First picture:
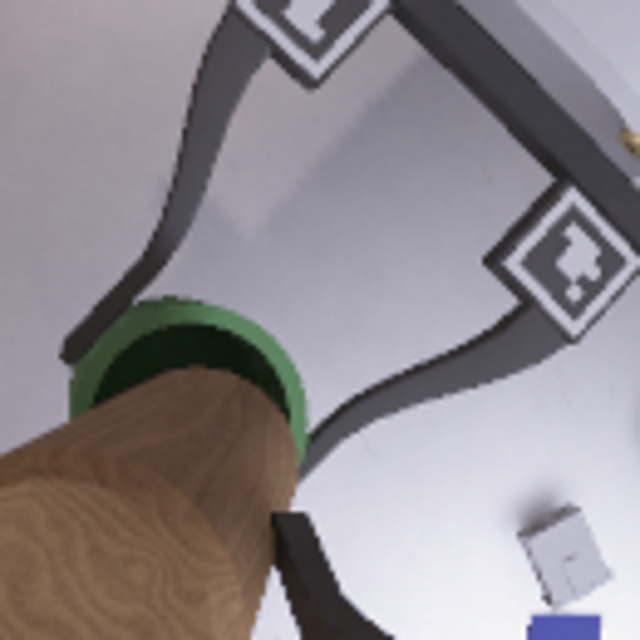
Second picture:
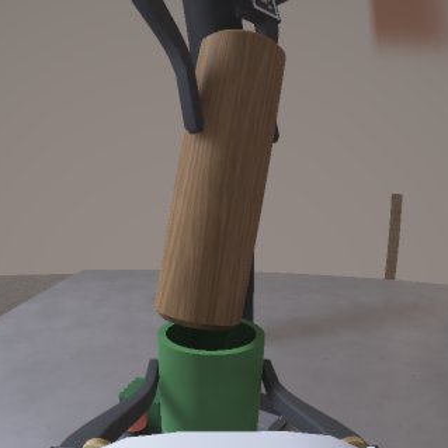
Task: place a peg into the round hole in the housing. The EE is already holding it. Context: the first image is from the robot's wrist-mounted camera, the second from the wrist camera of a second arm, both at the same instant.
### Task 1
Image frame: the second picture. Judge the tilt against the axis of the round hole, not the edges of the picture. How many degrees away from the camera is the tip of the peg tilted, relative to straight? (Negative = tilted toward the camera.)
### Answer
-8°
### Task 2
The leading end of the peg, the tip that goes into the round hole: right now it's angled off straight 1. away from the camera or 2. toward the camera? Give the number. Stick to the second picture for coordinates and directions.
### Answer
2
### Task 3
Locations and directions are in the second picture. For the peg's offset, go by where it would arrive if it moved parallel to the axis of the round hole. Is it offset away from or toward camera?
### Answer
Away
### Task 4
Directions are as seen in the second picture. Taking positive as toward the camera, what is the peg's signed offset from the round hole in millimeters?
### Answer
-3.1 mm
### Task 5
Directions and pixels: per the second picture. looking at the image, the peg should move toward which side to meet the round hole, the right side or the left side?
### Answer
the right side
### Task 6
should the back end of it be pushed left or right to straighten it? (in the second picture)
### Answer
left
